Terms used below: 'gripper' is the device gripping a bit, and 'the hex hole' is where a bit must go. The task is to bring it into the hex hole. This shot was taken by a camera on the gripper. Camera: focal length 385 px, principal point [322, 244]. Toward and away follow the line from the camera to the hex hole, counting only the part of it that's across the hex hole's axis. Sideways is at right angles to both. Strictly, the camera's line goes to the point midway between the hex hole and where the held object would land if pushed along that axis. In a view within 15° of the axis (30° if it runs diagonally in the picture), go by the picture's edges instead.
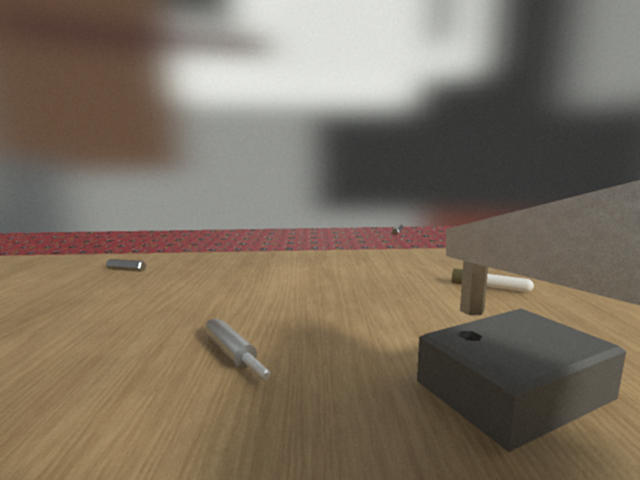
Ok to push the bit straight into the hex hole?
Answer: Yes. It's lined up and straight, so push it straight in.

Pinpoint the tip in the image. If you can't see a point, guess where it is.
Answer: [471, 311]

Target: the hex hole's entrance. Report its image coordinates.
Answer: [469, 335]

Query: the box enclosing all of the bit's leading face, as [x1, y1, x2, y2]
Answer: [461, 308, 482, 315]

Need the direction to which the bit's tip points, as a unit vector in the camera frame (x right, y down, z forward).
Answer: [0.01, 0.98, 0.22]

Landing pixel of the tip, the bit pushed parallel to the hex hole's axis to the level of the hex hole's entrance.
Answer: [470, 335]
